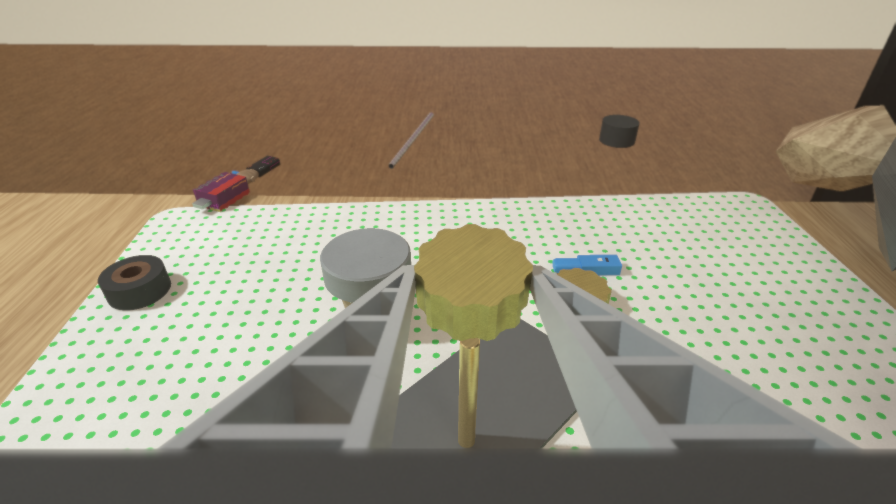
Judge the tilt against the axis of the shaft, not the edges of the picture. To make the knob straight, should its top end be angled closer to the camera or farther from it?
It should be angled farther from the camera.
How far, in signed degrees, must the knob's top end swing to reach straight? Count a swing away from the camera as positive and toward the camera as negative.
+8°
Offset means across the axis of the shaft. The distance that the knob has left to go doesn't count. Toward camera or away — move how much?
11 mm away from the camera.
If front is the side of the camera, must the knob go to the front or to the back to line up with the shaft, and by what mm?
To the back, 11 mm.
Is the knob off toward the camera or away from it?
toward
